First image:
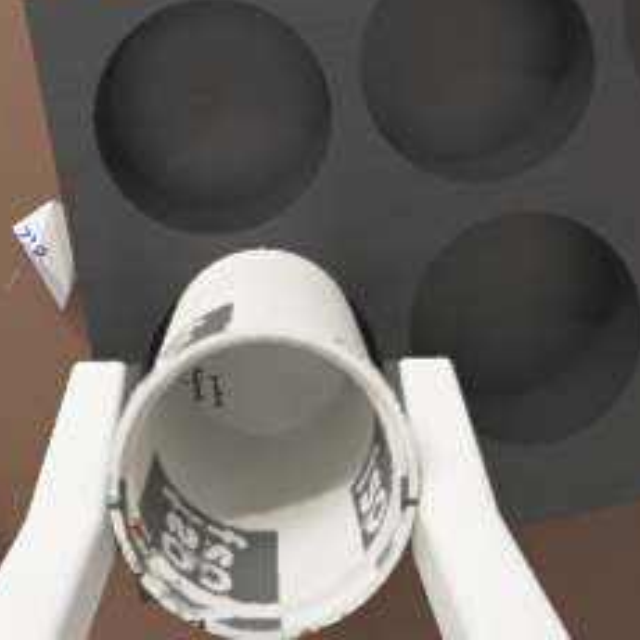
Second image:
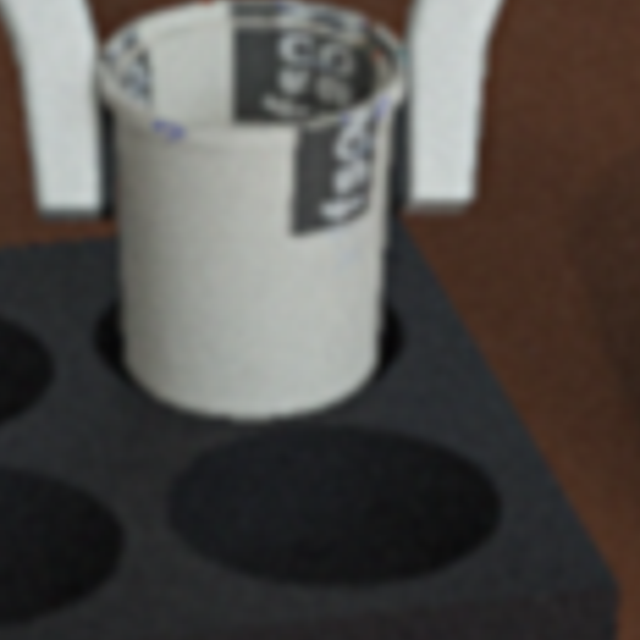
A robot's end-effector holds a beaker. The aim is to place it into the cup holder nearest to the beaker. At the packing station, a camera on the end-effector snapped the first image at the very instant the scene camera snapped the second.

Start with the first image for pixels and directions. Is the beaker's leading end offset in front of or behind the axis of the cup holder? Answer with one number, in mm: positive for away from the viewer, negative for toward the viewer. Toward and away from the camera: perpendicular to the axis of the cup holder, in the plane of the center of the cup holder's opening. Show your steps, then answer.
The first image: leading end at x=263, y=343, cup holder at x=263, y=380
The second image: leading end at x=250, y=354, cup holder at x=248, y=335
Let g be the gap along the axis, d the offset away from the first image's camera, and s the offset to the right in the first image
s ≈ 0.0 mm
In the first image it looks -5.2 mm out along the axis: 0.44 g + 0.9 d = -5.2
In the second image it looks -2.2 mm out along the axis: 0.89 g + 0.45 d - 0.02 s = -2.2
Solving: g = 0.6 mm, d = -6.1 mm
Final answer: -6.1
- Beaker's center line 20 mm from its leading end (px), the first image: x=263, y=406
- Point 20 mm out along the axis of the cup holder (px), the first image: x=264, y=455
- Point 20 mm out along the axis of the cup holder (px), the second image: x=248, y=181
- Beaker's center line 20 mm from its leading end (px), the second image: x=251, y=201
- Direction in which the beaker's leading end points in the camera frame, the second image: [0.04, 0.84, 0.54]
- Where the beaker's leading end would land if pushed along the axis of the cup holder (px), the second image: x=250, y=359
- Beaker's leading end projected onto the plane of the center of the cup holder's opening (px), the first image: x=263, y=341

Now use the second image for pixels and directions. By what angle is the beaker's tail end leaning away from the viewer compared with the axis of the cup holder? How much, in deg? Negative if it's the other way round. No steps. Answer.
-2
